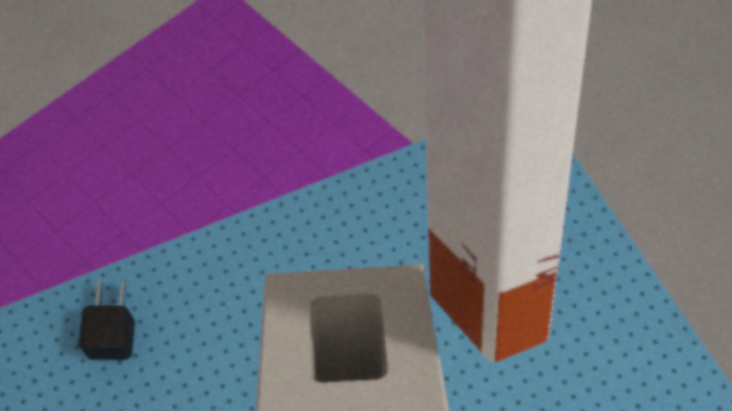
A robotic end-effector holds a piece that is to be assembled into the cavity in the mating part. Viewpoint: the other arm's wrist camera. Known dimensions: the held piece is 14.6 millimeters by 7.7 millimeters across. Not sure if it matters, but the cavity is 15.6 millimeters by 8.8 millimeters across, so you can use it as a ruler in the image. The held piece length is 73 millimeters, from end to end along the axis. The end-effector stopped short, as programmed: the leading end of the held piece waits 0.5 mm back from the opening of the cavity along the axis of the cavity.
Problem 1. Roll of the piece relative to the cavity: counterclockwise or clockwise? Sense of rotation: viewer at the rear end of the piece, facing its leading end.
Counterclockwise
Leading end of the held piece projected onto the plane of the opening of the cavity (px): (486, 323)
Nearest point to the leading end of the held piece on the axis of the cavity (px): (346, 332)
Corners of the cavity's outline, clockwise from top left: (309, 297), (380, 292), (389, 379), (309, 383)
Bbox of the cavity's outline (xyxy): [309, 292, 389, 383]

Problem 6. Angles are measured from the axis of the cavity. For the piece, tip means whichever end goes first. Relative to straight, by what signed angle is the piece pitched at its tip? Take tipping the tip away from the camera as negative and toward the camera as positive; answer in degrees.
-2°

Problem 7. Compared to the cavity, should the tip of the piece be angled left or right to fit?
Left.

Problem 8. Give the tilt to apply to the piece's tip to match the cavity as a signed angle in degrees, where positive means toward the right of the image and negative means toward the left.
-3°

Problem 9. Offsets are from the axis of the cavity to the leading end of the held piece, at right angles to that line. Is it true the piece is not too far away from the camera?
No

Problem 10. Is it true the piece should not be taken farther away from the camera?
Yes
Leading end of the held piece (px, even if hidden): (486, 320)

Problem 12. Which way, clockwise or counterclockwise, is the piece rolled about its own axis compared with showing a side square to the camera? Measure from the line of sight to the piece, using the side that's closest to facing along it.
Counterclockwise

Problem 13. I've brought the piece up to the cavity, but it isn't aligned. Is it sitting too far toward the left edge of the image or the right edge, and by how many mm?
The right edge, 16.1 mm

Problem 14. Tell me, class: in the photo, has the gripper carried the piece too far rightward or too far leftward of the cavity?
It has carried it too far rightward.
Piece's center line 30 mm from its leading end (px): (498, 63)
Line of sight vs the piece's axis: 49°
